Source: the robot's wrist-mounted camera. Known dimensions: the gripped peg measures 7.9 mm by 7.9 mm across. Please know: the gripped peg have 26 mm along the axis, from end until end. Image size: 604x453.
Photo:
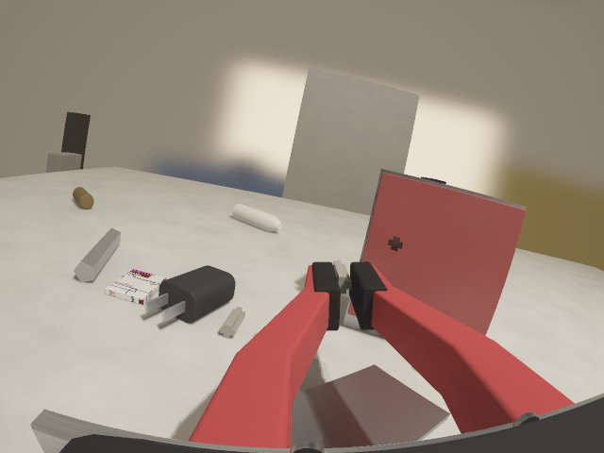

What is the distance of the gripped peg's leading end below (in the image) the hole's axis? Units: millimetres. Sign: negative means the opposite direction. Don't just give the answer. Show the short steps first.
Tip at (336, 267), hole at (395, 244)
Gap along the axis ≈ 37.3 mm
Pushed straight in, it lands at (351, 254)
Its miss has a component of 12.2 px down in the image
Scale that way ≈ 1.64 px/mm
Offset = 12.2 / 1.64 = 7.4 mm
So: +7.4

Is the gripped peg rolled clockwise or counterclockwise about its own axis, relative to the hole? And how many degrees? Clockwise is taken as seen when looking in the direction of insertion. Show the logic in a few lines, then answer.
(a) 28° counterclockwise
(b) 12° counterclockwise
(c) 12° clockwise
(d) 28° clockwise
Across its tip, its midline runs from (329, 267) to (344, 267)
Matched to the hole, that would run from (329, 266) to (344, 269)
So it's rolled about 12° counterclockwise
So: b

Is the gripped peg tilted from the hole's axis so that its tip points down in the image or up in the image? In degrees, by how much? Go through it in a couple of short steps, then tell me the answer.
Tip at (336, 267)
20 mm back along its center line: (341, 281)
If it were straight, that would be at (326, 277)
The difference has a component of 2.9 px down in the image
At about 2.12 px/mm, that's 2.9 / 2.12 = 1.4 mm
Its back end leans asin(1.4 / 20) = 4° that way, so its tip points up in the image
So: Up, 4°

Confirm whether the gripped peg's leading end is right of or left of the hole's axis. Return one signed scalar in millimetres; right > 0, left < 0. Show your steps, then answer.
Tip at (336, 267), hole at (395, 244)
Gap along the axis ≈ 37.3 mm
Pushed straight in, it lands at (351, 254)
Its miss has a component of 43.2 px left
Scale that way ≈ 1.64 px/mm
Offset = 43.2 / 1.64 = 26.3 mm
So: -26.3

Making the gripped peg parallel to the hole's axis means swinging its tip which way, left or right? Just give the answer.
Right

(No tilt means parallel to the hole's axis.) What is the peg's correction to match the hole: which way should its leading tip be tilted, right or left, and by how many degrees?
Right, 20 degrees
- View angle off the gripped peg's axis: 19°
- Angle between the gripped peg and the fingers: 0°
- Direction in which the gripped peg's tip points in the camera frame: [0.00, -0.19, 0.98]
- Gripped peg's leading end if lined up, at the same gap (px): (389, 256)
